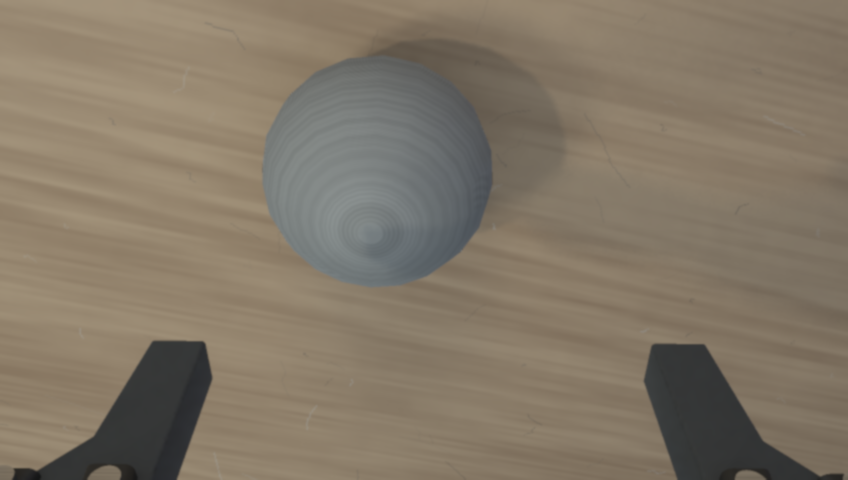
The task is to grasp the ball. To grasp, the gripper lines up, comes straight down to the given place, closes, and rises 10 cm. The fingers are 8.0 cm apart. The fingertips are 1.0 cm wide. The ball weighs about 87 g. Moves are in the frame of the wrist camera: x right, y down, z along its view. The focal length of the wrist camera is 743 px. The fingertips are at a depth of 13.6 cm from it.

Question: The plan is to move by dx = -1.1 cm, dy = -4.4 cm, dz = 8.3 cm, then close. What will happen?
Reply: It's held firmly, and lifts cleanly.

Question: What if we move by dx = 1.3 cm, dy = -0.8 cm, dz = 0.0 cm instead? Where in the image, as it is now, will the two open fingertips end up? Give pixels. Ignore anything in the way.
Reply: [280, 317] and [719, 320]

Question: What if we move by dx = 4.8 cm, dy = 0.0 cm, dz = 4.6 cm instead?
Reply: [460, 330] and [788, 332]

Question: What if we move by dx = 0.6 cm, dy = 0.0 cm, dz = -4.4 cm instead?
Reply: [152, 419] and [803, 424]
